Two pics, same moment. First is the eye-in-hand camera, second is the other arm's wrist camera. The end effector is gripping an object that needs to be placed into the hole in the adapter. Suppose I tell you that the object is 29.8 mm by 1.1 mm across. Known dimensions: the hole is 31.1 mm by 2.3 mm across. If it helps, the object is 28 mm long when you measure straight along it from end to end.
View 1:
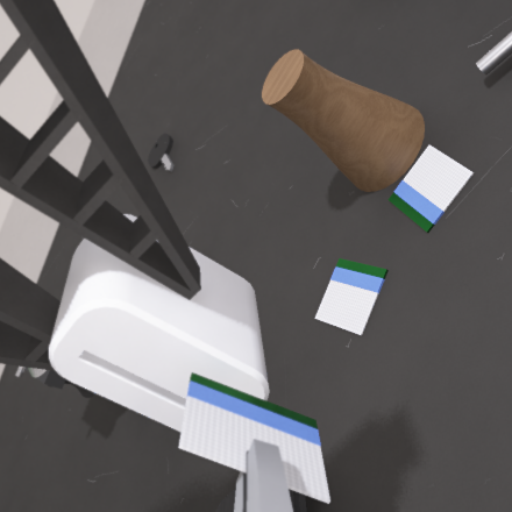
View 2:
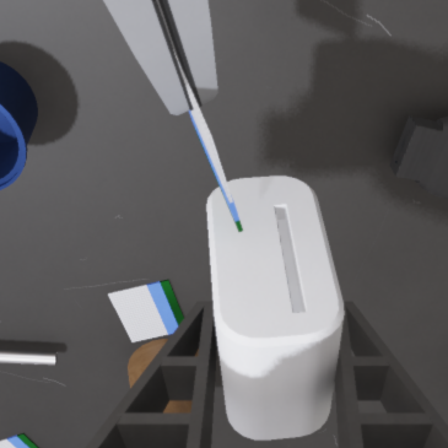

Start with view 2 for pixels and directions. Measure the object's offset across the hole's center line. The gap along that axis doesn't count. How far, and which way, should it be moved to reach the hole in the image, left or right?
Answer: 14 mm right
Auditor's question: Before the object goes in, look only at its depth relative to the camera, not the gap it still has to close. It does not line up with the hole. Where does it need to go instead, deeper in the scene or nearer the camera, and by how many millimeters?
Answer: Nearer the camera, 19 mm
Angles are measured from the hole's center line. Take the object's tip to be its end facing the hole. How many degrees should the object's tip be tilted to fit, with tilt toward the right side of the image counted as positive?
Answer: -9°
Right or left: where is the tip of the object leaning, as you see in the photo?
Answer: right
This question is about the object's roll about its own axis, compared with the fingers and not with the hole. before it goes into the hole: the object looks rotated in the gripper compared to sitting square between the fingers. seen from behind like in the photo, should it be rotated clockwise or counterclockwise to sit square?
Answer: counterclockwise
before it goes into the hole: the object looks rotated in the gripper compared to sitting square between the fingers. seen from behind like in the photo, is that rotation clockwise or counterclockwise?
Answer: clockwise
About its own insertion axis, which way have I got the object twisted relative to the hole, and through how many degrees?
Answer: Counterclockwise, through 13 degrees.
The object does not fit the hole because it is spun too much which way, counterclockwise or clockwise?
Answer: counterclockwise
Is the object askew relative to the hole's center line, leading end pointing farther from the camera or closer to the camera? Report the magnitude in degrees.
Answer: farther, 13°
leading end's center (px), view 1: (253, 398)
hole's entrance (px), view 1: (143, 384)
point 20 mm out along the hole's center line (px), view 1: (138, 455)
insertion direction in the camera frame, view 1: [-0.08, -0.51, 0.86]
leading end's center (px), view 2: (219, 180)
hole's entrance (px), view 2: (289, 254)
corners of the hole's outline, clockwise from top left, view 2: (275, 206), (285, 205), (306, 310), (293, 311)
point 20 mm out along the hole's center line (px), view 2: (291, 173)
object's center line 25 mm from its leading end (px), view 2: (188, 91)
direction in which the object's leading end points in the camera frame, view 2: [0.14, 0.41, 0.90]
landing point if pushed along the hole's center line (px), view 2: (220, 195)
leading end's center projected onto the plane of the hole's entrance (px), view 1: (252, 385)
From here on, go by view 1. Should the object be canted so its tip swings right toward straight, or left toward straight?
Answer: Left
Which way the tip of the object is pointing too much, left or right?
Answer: It points too much to the right.
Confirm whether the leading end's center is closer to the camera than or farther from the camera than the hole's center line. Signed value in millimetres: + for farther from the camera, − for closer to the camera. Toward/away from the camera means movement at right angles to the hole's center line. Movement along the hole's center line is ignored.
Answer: 1
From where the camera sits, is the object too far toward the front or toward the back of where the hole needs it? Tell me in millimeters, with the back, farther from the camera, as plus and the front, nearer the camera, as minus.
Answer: +1 mm
